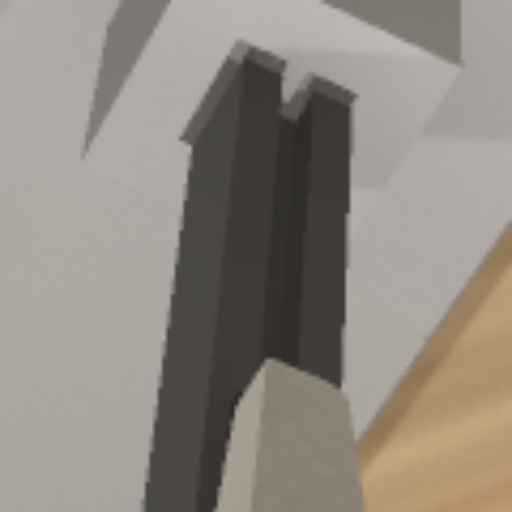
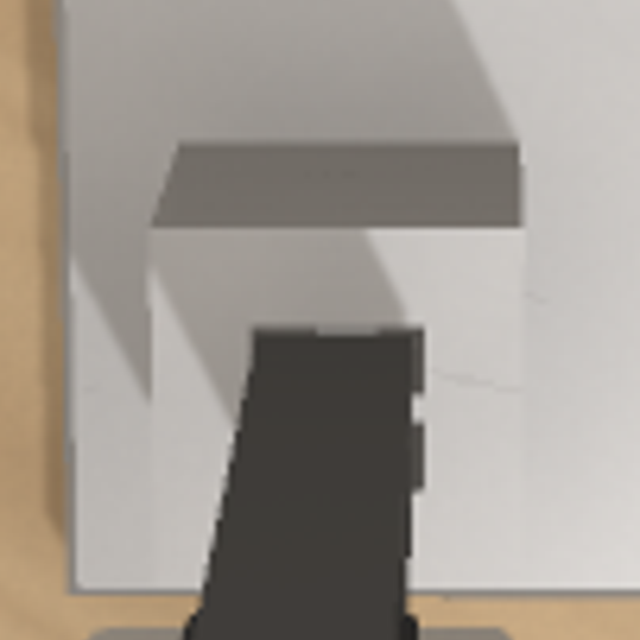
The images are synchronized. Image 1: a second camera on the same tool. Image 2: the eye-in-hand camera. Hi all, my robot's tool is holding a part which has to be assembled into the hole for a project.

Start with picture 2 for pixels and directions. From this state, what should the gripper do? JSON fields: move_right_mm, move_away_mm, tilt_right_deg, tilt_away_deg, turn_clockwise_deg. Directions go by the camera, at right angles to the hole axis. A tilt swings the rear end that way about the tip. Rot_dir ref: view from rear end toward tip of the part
{"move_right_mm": 0.1, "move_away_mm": 0.3, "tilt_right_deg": 0, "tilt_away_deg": 0, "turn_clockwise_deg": 0}
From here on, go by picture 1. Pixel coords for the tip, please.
(271, 128)
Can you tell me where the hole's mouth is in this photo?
(268, 117)
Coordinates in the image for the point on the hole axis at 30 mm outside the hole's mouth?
(243, 389)
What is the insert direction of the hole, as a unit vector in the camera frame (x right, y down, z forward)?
[0.02, -0.59, 0.81]
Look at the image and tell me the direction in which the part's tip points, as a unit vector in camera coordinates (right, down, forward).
[0.02, -0.59, 0.81]
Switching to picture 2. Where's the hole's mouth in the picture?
(338, 409)
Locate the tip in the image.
(335, 411)
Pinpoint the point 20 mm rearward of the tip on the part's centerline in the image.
(318, 540)
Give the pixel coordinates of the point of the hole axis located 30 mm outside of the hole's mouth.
(312, 613)
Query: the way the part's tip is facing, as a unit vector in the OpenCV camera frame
[0.00, -0.19, 0.98]
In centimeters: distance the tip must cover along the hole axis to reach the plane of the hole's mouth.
0.1 cm
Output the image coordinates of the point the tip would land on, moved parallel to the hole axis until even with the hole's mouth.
(336, 403)
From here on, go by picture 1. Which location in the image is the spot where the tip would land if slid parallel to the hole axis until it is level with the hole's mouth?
(272, 117)
